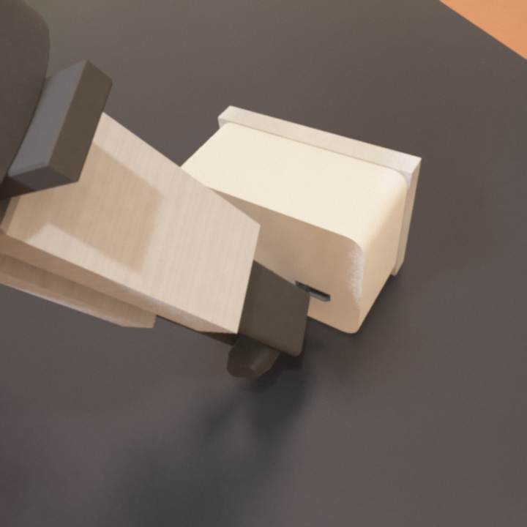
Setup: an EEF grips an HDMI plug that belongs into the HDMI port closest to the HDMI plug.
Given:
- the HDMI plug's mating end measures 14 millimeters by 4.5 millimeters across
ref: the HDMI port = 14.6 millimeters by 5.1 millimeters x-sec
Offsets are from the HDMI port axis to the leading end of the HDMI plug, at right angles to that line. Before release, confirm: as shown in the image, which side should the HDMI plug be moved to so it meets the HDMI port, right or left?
Right
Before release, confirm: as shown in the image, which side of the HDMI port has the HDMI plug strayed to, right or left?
Left
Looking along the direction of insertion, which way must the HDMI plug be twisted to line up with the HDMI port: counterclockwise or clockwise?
clockwise
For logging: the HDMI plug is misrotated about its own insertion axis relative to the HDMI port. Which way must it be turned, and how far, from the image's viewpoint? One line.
clockwise 24.3 degrees
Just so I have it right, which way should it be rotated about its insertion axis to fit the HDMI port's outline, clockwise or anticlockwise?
Clockwise
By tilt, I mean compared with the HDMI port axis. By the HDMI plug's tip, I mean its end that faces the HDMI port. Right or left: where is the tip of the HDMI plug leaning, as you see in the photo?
left
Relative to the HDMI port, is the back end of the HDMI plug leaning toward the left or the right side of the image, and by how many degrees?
Toward the right side, 1.6 degrees
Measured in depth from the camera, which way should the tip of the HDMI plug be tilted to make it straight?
Toward the camera
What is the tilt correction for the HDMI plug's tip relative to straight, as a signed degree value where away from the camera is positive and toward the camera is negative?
-11.9°
